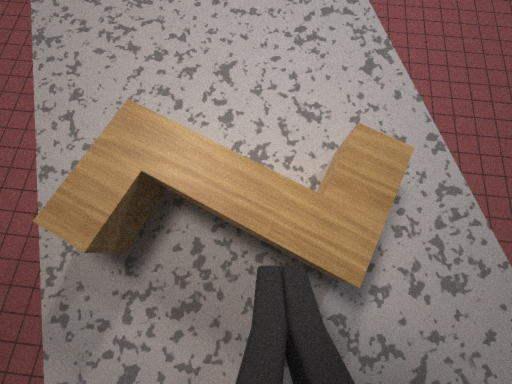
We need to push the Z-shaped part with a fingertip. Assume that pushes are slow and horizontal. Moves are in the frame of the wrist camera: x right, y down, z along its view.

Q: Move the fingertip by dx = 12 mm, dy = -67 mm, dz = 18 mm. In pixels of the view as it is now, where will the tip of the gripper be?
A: (300, 139)

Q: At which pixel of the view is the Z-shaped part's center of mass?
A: (234, 191)

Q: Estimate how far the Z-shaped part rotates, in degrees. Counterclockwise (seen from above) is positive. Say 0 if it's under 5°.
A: 37
